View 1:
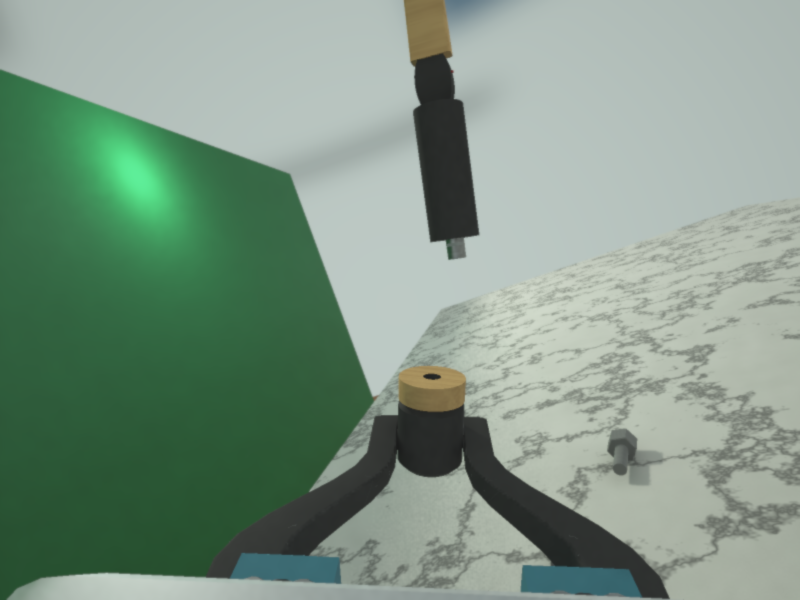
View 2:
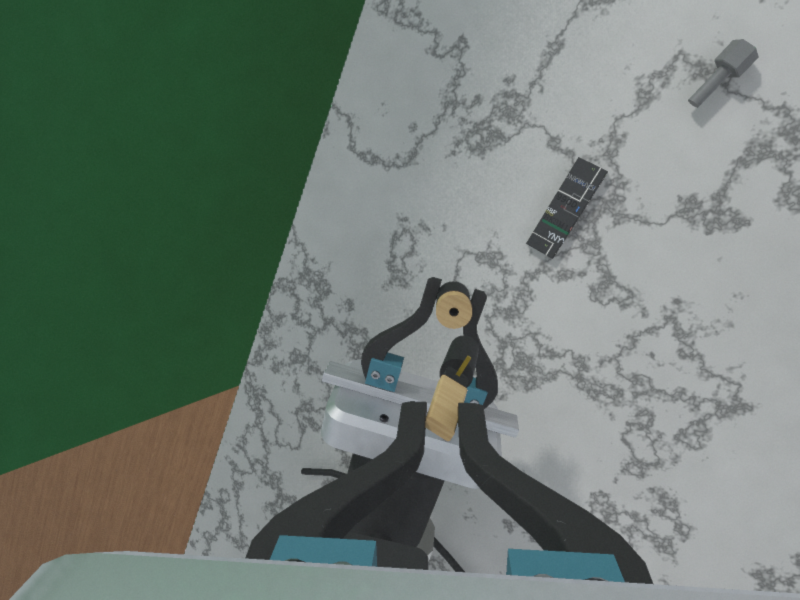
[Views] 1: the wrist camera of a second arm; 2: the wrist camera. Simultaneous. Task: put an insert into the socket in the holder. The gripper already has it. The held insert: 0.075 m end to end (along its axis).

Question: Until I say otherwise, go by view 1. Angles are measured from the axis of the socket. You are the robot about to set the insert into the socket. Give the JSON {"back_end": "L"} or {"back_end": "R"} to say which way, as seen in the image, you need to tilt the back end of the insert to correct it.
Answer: {"back_end": "R"}

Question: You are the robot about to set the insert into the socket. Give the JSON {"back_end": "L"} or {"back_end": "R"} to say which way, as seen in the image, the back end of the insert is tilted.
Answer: {"back_end": "L"}

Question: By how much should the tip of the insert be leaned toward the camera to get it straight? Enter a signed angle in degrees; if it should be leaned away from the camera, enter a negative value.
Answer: -5°

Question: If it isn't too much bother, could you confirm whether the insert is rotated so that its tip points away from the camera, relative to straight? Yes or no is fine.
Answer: No

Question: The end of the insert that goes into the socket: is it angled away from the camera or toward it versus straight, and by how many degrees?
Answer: Toward the camera, 5°

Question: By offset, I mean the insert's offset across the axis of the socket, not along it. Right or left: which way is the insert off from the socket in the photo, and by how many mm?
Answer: Right, 5.0 mm

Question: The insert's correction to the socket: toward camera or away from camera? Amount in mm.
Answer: Away from camera, 2.1 mm.
